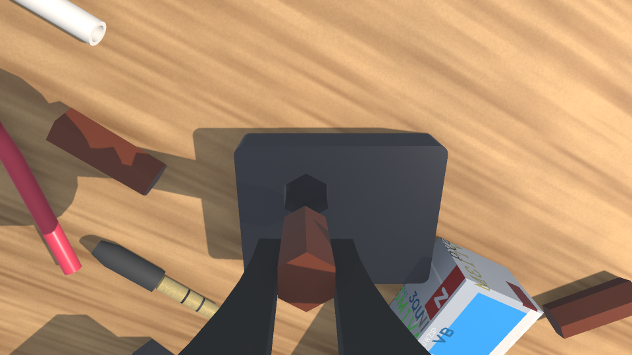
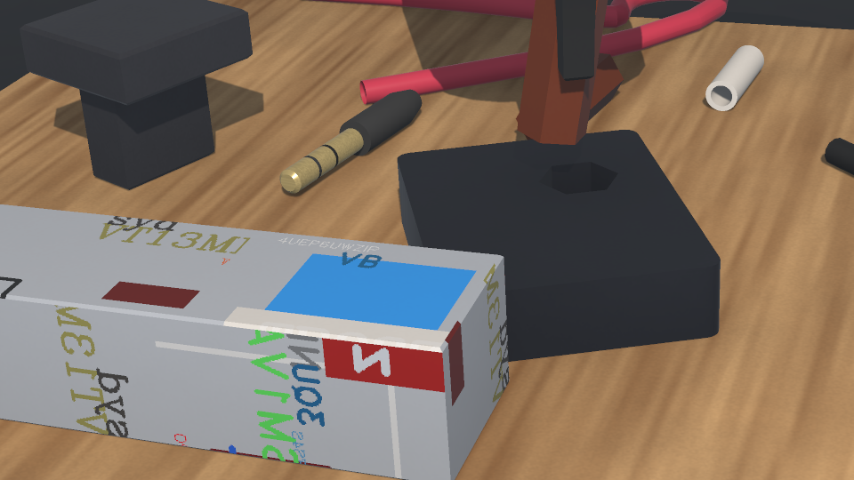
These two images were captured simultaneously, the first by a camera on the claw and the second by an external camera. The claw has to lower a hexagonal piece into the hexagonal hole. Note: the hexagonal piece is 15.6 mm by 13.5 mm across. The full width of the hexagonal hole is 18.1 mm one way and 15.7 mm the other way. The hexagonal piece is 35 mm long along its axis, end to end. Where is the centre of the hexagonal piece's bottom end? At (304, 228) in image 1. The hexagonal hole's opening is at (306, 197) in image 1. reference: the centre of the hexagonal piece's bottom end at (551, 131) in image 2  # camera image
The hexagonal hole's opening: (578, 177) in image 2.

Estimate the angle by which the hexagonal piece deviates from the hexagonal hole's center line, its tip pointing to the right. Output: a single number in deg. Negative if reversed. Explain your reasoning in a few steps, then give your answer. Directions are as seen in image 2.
Tip at (551, 131)
10 mm back along its center line: (558, 89)
If it were straight, that would be at (550, 89)
The difference has a component of 7.6 px to the right
At about 4.62 px/mm, that's 7.6 / 4.62 = 1.6 mm
Its back end leans asin(1.6 / 10) = 9° that way, so its tip points to the left
So: -9
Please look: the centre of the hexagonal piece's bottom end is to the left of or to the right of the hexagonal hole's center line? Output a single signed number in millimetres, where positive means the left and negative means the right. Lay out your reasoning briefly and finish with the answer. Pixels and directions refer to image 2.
Tip at (551, 131), hexagonal hole at (578, 177)
Gap along the axis ≈ 11.6 mm
Pushed straight in, it lands at (553, 179)
Its miss has a component of 25.7 px to the left
Scale that way ≈ 4.5 px/mm
Offset = 25.7 / 4.5 = 5.7 mm
So: 5.7
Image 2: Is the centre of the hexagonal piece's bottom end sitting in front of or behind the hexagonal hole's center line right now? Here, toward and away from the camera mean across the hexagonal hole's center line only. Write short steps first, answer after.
Image 2: tip at (551, 131), hexagonal hole at (578, 177)
Image 1: tip at (304, 228), hexagonal hole at (306, 197)
Let g be the gap along the axis, d the offset away from image 2's camera, and s the offset to the right in image 2
s ≈ -5.7 mm
In image 2 it looks 10.2 mm out along the axis: 0.91 g + 0.41 d = 10.2
In image 1 it looks -0.4 mm across the axis (right is positive): -0.98 d + 0.18 s = -0.4
Solving: g = 11.5 mm, d = -0.6 mm
So: in front
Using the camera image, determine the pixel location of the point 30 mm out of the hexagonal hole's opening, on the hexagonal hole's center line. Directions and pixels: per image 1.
(305, 244)
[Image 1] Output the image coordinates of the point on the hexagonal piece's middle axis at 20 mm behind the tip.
(305, 254)
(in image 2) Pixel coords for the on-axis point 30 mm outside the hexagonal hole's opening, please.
(576, 50)
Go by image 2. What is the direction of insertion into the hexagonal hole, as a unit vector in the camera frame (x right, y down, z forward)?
[0.06, 0.89, 0.44]
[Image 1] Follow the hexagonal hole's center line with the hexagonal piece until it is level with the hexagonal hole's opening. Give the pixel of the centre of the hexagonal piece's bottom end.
(305, 211)
